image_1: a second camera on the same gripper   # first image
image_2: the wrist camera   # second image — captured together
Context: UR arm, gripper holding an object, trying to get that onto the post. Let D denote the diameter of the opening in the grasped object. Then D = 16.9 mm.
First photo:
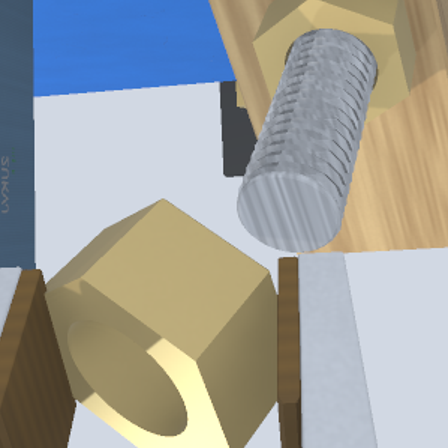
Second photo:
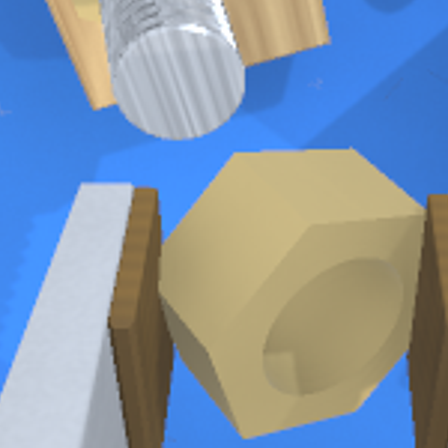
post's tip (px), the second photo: (181,86)
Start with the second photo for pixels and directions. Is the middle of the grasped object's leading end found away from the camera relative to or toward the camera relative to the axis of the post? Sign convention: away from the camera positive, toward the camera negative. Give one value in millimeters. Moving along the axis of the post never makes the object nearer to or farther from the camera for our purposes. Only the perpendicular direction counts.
8
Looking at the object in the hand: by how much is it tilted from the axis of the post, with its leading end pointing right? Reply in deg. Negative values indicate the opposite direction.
-20
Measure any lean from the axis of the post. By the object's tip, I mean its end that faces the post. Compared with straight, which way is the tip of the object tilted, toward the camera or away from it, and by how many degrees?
Toward the camera, 3°
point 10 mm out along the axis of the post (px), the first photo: (272,267)
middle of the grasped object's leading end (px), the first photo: (200,294)
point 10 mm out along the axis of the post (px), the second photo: (192,134)
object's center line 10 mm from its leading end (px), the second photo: (315,308)
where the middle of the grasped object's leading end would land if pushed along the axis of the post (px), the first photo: (246,171)
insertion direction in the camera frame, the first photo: [0.16, -0.54, 0.83]
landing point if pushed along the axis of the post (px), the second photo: (230,137)
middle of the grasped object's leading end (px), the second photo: (264,254)
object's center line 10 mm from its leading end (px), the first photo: (147,355)
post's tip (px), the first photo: (287,216)
